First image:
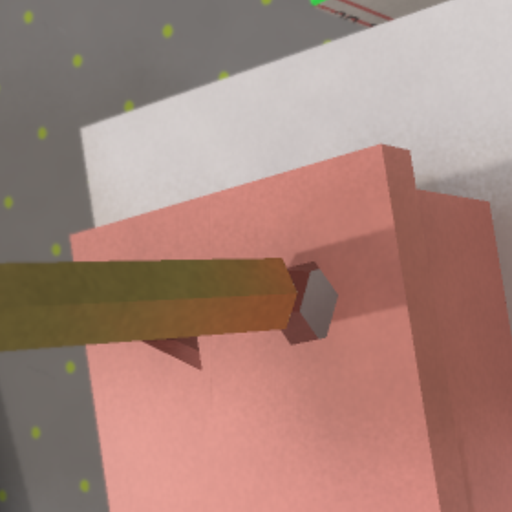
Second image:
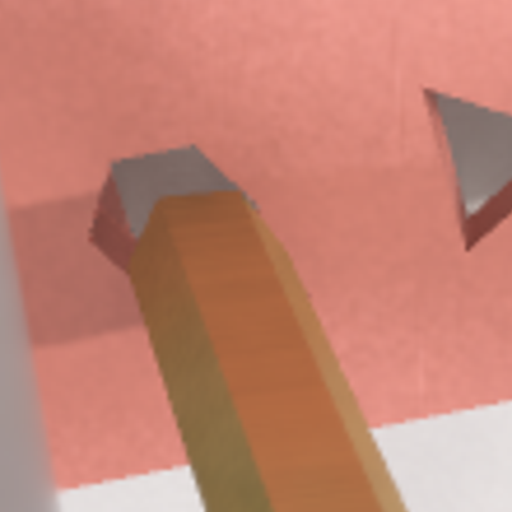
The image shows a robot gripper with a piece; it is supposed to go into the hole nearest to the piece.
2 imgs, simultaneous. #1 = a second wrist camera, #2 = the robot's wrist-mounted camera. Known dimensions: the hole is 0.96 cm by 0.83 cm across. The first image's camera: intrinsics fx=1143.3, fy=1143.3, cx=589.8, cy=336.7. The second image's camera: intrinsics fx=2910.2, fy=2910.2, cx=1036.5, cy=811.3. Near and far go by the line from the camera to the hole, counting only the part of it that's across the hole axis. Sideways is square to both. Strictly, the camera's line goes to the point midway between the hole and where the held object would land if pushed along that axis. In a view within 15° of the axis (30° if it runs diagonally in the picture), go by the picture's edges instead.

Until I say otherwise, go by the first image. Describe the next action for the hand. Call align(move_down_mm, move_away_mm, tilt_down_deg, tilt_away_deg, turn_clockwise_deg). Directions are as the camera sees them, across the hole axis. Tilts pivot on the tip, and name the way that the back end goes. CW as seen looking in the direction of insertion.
align(1.0, -1.8, -3, -12, -10)
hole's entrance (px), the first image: (302, 303)
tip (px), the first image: (274, 293)
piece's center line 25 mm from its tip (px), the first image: (43, 304)
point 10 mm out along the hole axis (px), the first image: (237, 303)
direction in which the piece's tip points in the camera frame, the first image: [0.60, -0.07, 0.80]
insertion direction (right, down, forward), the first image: [0.41, -0.02, 0.91]
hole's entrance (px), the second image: (174, 223)
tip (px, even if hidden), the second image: (206, 256)
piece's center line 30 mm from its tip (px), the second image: (286, 460)
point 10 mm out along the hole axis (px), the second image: (155, 294)
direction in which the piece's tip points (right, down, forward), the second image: [-0.36, -0.47, 0.81]
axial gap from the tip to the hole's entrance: 2.3 mm
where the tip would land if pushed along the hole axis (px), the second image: (210, 240)
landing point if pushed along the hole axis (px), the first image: (289, 293)
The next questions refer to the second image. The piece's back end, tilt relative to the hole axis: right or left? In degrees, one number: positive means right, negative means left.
11
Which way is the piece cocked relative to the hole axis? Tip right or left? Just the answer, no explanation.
left
